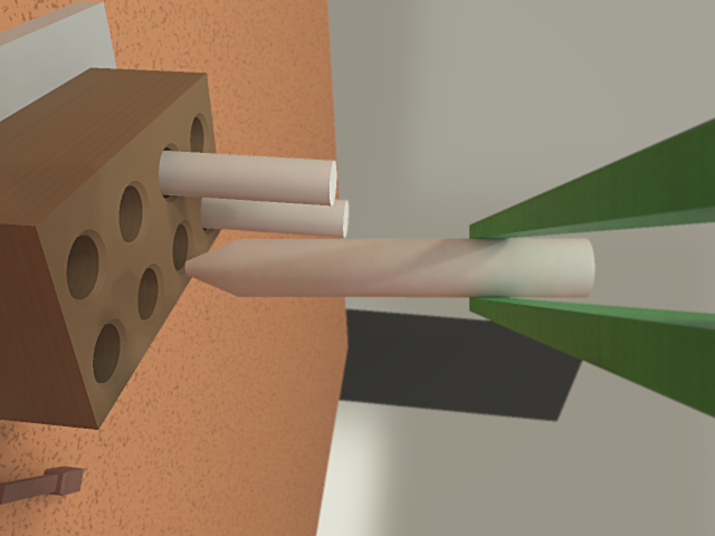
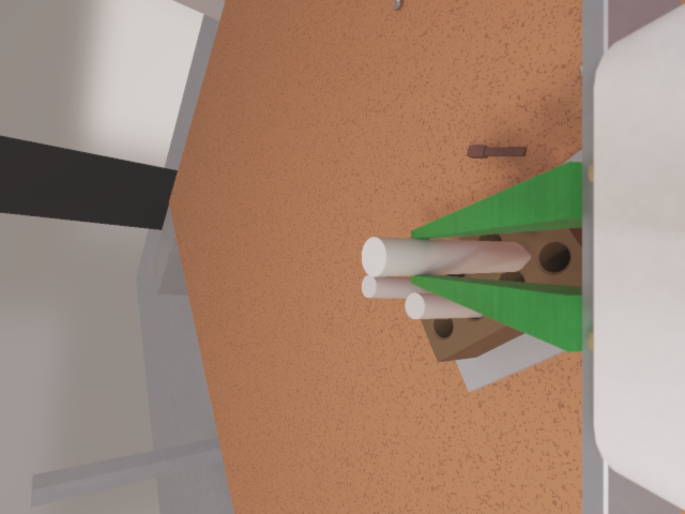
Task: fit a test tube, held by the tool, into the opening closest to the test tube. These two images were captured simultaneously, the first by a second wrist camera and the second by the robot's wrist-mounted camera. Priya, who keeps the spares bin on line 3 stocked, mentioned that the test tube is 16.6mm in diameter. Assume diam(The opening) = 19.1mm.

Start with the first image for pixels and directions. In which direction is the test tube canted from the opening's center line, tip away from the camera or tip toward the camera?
Toward

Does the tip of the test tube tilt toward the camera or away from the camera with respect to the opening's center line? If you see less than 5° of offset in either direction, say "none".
none

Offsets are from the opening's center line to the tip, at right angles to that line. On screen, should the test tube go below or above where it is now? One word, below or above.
below

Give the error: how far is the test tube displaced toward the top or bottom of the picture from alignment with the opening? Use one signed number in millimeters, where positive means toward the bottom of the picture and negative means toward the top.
-2.2 mm

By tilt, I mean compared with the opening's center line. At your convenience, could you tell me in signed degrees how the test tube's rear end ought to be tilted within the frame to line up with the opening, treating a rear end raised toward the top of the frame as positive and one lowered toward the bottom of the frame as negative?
-4°

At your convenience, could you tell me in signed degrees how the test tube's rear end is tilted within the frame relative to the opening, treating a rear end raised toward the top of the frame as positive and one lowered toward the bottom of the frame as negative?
+4°

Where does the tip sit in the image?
(187, 267)

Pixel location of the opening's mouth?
(88, 267)

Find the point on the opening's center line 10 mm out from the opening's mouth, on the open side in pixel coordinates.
(120, 270)

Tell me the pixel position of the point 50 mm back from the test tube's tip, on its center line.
(361, 267)

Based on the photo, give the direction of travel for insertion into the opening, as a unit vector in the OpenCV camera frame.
[-0.99, -0.08, 0.10]

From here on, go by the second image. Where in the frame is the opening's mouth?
(552, 257)

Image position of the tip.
(527, 257)

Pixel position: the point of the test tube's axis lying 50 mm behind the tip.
(471, 257)

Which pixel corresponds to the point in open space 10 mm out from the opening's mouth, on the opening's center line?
(544, 255)

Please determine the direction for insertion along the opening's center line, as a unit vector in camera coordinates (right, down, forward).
[0.80, 0.08, 0.60]

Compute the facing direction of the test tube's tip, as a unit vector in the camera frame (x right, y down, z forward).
[0.83, 0.00, 0.55]

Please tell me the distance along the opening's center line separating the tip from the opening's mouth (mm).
29.9 mm

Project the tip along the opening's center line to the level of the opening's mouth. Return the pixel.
(552, 260)

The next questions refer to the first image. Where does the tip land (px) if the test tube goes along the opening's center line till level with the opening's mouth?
(88, 260)

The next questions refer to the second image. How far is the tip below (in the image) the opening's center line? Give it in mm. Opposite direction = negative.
2.2

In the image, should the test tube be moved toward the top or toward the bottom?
Top
